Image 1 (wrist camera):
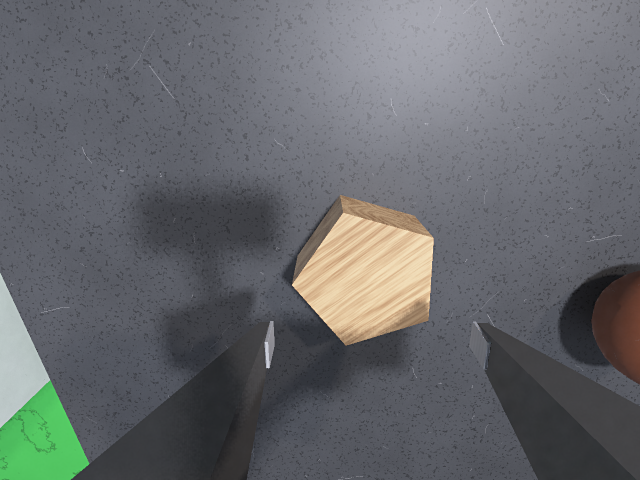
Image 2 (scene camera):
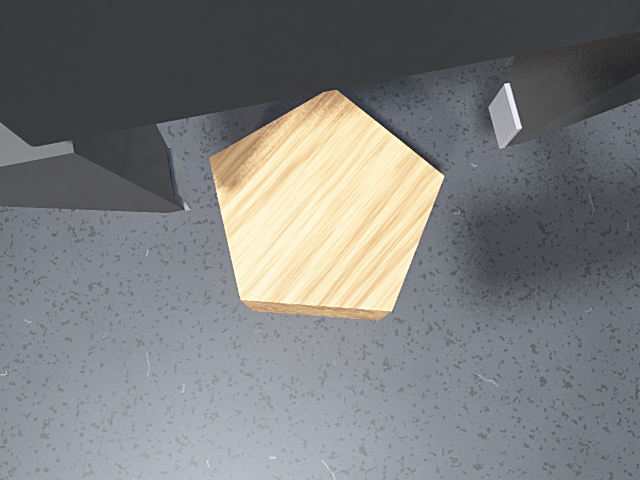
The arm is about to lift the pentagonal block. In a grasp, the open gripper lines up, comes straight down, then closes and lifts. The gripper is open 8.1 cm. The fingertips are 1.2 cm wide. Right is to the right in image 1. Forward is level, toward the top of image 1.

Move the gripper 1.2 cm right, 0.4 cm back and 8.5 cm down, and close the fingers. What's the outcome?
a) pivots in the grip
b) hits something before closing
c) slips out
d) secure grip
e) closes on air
b

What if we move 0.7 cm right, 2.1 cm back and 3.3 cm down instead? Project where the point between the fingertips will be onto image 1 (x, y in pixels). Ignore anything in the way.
(375, 332)

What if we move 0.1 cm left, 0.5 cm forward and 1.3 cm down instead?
(366, 306)

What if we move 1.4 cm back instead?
(370, 360)
